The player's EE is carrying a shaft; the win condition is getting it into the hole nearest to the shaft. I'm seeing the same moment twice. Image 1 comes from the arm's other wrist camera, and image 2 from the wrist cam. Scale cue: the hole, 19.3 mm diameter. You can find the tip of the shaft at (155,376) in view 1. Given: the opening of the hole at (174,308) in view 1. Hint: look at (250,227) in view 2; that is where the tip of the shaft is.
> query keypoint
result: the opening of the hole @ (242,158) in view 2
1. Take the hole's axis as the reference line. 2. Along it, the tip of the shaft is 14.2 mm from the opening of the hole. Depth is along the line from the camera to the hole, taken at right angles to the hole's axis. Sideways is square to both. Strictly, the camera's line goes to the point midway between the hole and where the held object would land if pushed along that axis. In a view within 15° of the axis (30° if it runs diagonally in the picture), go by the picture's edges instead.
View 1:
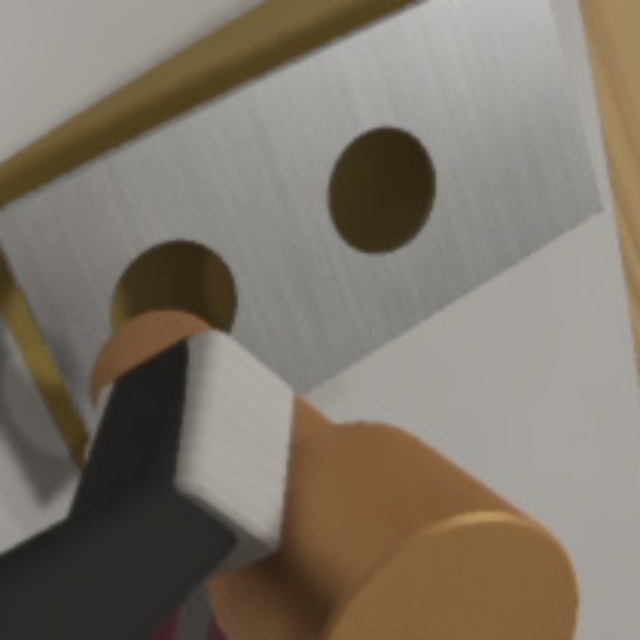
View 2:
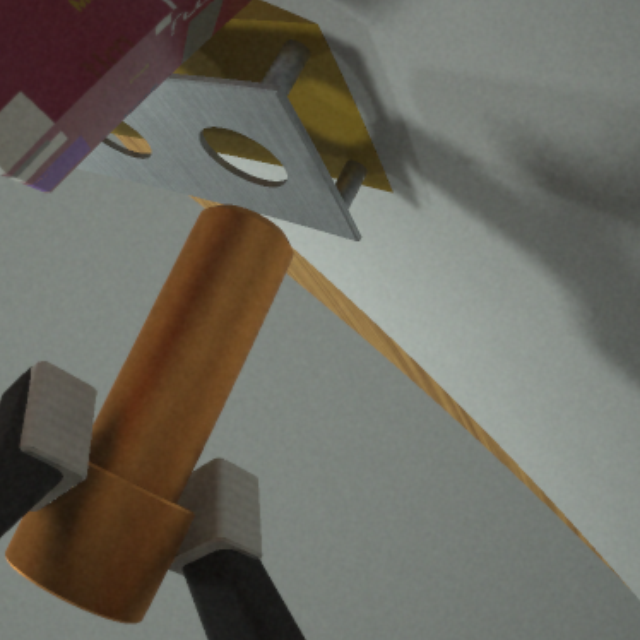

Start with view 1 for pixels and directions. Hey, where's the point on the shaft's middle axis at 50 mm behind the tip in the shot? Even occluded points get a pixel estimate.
(337,552)

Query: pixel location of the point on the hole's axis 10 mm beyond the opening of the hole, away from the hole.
(206,325)

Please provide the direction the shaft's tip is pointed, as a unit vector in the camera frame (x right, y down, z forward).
[-0.46, -0.32, 0.83]

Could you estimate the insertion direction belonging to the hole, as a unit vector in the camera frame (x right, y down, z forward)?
[-0.52, -0.26, 0.81]

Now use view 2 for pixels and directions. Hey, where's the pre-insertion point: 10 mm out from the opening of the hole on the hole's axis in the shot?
(218,199)

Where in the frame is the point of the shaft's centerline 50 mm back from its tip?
(125,482)

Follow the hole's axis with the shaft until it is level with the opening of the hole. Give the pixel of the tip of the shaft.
(284,165)

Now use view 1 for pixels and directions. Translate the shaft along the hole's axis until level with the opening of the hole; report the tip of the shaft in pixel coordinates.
(113,347)

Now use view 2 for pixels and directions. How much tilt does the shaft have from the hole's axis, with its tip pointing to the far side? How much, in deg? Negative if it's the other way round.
4

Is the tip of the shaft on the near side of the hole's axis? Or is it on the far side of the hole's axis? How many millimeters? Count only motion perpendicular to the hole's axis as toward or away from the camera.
Near side, 7 mm
